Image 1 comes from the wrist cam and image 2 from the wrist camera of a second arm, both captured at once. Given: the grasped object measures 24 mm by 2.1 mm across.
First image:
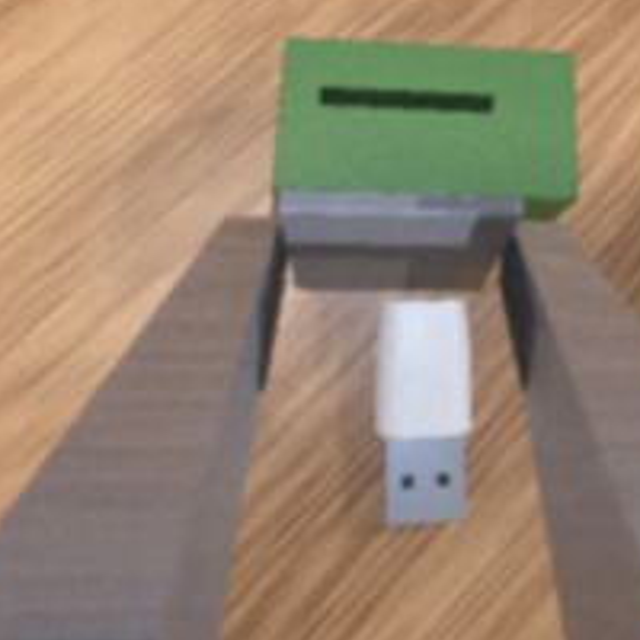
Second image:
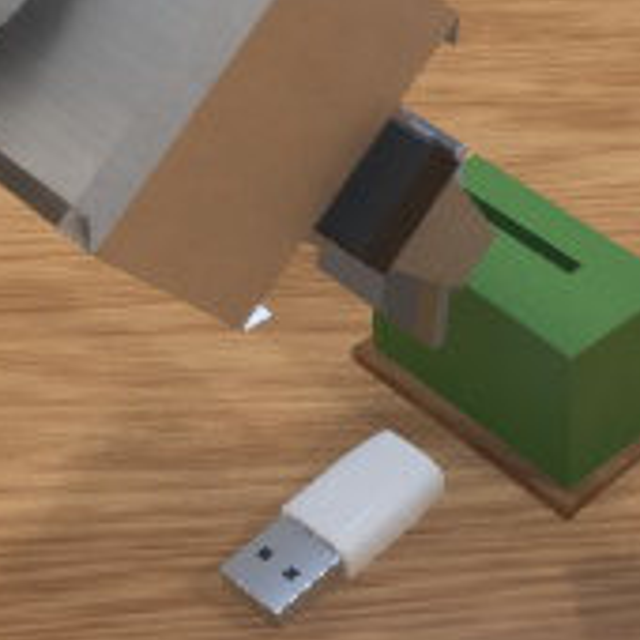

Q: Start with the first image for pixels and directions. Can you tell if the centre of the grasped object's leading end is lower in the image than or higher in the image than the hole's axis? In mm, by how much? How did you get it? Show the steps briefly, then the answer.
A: Leading end at [389, 283], hole at [407, 100]
Gap along the axis ≈ 0.3 mm
Pushed straight in, it lands at [389, 283]
Its miss has a component of 183.9 px toward the bottom of the picture
Scale that way ≈ 7.31 px/mm
Offset = 183.9 / 7.31 = 25.2 mm
So: lower, 25.2 mm
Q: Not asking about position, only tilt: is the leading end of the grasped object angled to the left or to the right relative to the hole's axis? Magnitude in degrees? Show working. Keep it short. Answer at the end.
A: Leading end at [389, 283]
30 mm back along its center line: [401, 209]
If it were straight, that would be at [399, 256]
The difference has a component of 0.1 px to the right
At about 10.0 px/mm, that's 0.1 / 10.0 = 0.0 mm
Its back end leans asin(0.0 / 30) = 0° that way
So: 0°
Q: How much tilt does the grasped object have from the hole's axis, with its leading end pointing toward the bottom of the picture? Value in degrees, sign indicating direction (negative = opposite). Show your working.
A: Leading end at [389, 283]
30 mm back along its center line: [401, 209]
If it were straight, that would be at [399, 256]
The difference has a component of 47.8 px toward the top of the picture
At about 10.13 px/mm, that's 47.8 / 10.13 = 4.7 mm
Its back end leans asin(4.7 / 30) = 9° that way, so its leading end points toward the bottom of the picture
So: 9
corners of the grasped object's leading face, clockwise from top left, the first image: [297, 274], [480, 276], [480, 292], [295, 290]
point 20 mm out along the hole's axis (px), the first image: [415, 52]
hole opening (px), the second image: [515, 230]
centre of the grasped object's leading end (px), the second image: [378, 306]
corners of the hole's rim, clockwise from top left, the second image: [450, 196], [465, 188], [583, 265], [569, 274]
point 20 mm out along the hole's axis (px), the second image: [515, 120]
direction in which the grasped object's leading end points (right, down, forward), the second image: [-0.15, 0.85, 0.50]
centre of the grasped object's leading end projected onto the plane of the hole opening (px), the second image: [378, 307]
